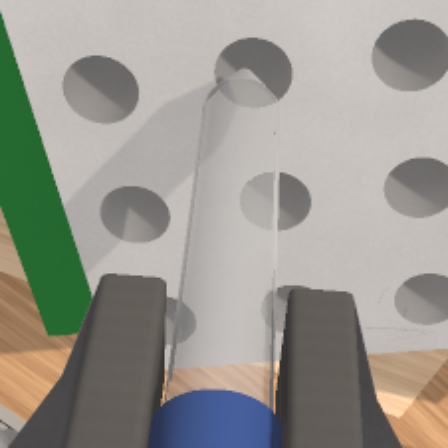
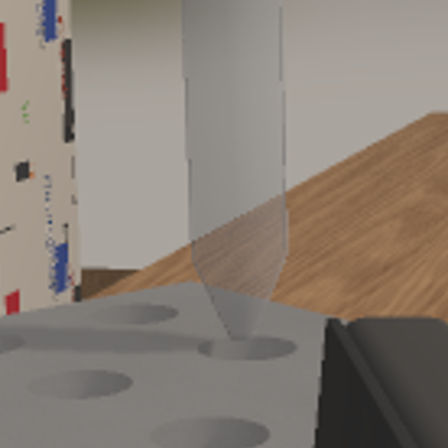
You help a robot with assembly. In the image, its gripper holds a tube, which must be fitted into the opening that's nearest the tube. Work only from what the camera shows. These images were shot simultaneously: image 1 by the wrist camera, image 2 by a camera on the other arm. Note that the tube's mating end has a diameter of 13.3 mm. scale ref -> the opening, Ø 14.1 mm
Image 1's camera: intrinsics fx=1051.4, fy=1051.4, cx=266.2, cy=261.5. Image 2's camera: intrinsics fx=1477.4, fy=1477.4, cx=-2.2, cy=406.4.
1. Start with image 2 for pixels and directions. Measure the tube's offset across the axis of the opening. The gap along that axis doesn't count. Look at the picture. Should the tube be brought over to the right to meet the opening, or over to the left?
right
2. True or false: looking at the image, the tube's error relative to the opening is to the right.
False
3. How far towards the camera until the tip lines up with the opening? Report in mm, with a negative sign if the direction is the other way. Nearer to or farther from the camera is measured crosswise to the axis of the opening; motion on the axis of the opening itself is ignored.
1
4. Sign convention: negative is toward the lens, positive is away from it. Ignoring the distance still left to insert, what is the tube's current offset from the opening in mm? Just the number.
1
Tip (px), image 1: (244, 76)
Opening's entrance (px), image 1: (253, 73)
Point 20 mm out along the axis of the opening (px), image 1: (246, 131)
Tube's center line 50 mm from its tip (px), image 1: (230, 255)
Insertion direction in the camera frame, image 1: [0.04, -0.62, 0.78]
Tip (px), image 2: (241, 338)
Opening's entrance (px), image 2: (247, 347)
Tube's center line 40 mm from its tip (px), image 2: (233, 52)
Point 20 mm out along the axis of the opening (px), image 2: (246, 208)
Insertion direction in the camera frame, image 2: [0.06, 0.96, 0.29]
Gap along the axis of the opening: 1 mm
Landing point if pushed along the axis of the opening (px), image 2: (241, 345)
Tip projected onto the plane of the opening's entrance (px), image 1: (244, 73)
